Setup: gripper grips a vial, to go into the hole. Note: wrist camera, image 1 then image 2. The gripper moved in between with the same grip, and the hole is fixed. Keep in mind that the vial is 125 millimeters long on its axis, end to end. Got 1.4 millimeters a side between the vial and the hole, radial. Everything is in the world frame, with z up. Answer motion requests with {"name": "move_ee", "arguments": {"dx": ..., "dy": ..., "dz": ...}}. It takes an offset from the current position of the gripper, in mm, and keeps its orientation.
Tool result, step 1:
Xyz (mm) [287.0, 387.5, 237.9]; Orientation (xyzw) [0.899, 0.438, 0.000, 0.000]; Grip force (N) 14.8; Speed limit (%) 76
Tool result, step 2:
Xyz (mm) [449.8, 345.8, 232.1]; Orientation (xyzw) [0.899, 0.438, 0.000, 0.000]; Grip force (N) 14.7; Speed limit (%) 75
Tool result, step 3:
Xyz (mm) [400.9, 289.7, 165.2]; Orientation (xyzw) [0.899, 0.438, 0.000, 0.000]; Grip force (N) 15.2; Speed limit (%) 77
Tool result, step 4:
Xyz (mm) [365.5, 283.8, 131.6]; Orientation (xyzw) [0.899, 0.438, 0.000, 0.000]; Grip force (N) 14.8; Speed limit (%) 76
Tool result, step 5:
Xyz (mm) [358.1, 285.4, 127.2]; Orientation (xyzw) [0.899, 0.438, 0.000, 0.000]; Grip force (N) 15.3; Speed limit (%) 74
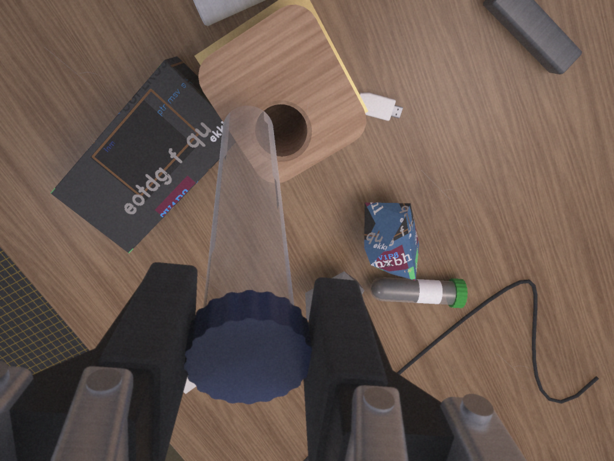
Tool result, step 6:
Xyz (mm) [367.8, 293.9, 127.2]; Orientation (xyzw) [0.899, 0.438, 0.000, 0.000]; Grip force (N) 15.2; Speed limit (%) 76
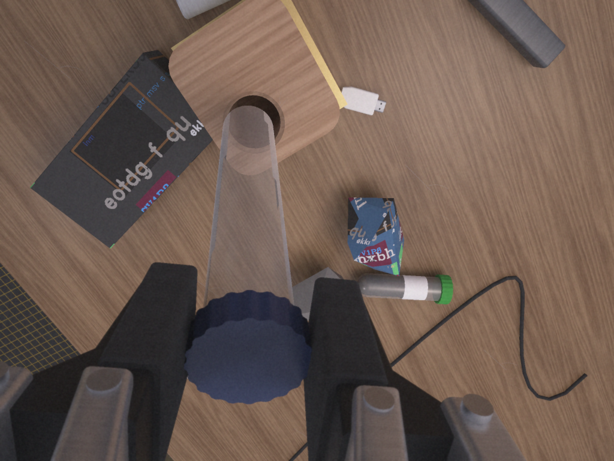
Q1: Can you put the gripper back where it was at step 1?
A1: {"name": "move_ee", "arguments": {"dx": -80.8, "dy": 93.6, "dz": 110.7}}

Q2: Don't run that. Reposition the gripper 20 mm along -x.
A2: {"name": "move_ee", "arguments": {"dx": -20.0, "dy": 0.0, "dz": 0.0}}
